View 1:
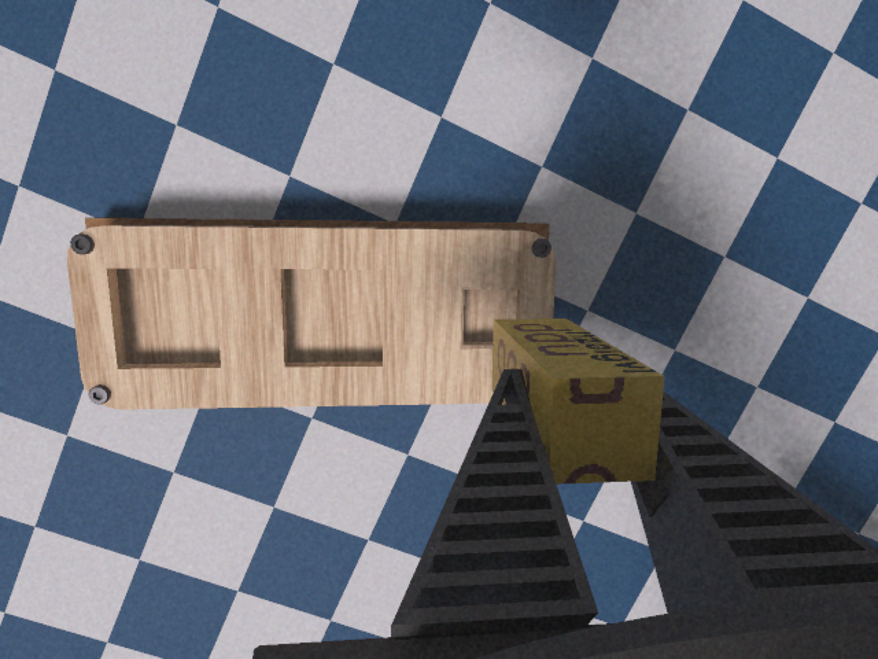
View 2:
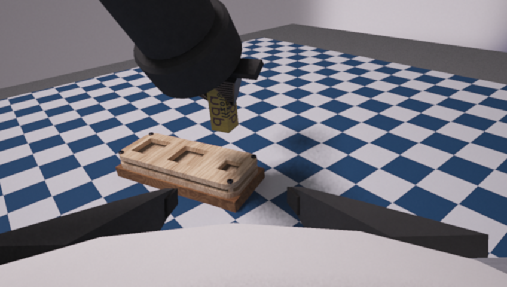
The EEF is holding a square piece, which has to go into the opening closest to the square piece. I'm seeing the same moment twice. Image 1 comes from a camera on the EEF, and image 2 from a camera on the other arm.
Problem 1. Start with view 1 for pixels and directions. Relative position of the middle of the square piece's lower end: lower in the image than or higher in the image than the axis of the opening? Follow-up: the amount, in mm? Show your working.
Tip at [528, 354], opening at [492, 318]
Gap along the axis ≈ 42.7 mm
Pushed straight in, it lands at [494, 320]
Its miss has a component of 2.2 px toward the bottom of the picture
Scale that way ≈ 2.97 px/mm
Offset = 2.2 / 2.97 = 0.7 mm
=> Lower, 0.7 mm
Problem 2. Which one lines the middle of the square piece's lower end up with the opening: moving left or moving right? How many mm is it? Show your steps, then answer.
Tip at [528, 354], opening at [492, 318]
Gap along the axis ≈ 42.7 mm
Pushed straight in, it lands at [494, 320]
Its miss has a component of 1.9 px right
Scale that way ≈ 2.98 px/mm
Offset = 1.9 / 2.98 = 0.6 mm
=> Left, 0.6 mm
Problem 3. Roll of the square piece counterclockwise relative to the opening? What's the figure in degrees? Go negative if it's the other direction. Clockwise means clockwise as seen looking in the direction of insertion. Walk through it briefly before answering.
Across its tip, its midline runs from [527, 389] to [529, 318]
Matched to the opening, that would run from [526, 389] to [530, 318]
So it's rolled about 1° counterclockwise
=> 1
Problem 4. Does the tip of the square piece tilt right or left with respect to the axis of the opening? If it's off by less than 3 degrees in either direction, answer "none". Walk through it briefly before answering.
Tip at [528, 354]
30 mm back along its center line: [569, 394]
If it were straight, that would be at [569, 394]
The difference has a component of 0.0 px right
At about 4.98 px/mm, that's 0.0 / 4.98 = 0.0 mm
Its rear end leans asin(0.0 / 30) = 0° that way
=> none
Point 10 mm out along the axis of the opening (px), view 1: [498, 324]
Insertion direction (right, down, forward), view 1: [-0.08, -0.20, 0.98]
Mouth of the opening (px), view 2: [229, 165]
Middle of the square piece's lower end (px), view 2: [225, 127]
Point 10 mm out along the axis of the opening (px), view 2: [228, 156]
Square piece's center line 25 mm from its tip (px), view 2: [222, 102]
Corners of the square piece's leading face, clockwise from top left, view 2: [211, 130], [222, 122], [238, 125], [228, 133]
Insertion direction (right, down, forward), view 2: [0.06, 0.87, 0.48]
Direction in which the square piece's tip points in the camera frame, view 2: [0.06, 0.87, 0.48]
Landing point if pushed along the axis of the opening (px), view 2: [229, 166]
